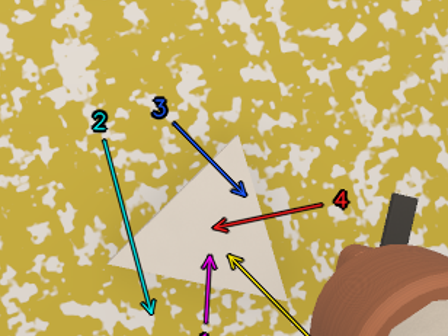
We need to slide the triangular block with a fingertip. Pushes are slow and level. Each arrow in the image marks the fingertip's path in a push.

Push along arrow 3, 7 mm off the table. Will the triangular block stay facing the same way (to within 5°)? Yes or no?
No
